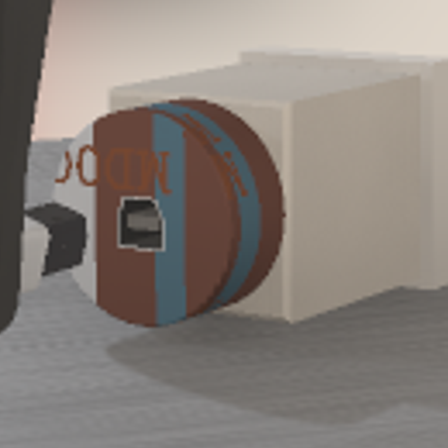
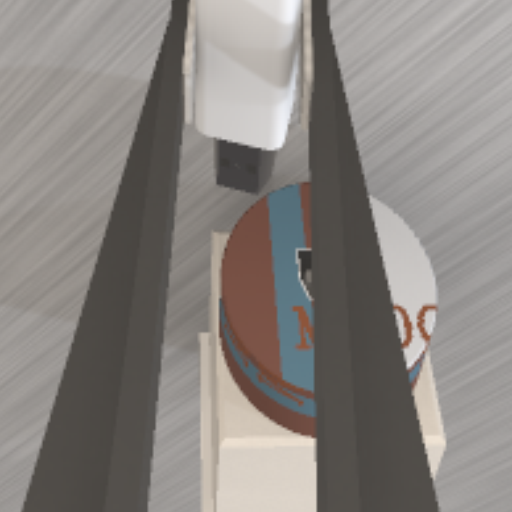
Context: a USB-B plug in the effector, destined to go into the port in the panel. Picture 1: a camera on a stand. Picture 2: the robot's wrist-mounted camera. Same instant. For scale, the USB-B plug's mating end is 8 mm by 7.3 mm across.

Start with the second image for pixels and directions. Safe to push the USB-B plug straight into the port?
No. Turn the USB-B plug 16° counterclockwise, as seen from its back end. Shift the USB-B plug 14.0 mm right and 9.4 mm to the far side. Then push it straight in.
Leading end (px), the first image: [65, 231]
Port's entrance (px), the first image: [140, 223]
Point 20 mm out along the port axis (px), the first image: [65, 243]
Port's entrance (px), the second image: [326, 273]
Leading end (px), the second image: [243, 167]
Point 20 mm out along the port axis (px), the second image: [337, 205]
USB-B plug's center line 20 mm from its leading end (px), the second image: [247, 72]
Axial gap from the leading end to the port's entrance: 40.3 mm
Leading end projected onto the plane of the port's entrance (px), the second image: [234, 314]
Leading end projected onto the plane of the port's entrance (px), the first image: [220, 191]
